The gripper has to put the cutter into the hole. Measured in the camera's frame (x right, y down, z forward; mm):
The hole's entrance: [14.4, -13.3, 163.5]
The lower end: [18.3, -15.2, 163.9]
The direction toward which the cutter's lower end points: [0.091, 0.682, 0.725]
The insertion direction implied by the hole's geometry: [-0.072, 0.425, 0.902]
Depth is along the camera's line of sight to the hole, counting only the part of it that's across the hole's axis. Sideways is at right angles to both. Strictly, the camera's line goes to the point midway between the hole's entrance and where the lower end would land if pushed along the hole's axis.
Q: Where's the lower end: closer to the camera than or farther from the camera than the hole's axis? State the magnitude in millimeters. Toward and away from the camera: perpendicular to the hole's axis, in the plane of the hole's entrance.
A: farther, 3.1 mm
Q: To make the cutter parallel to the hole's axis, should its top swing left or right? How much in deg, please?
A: right, 14 degrees
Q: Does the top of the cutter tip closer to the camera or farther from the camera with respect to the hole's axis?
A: farther
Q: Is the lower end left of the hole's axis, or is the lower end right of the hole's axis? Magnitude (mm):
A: right, 3.2 mm
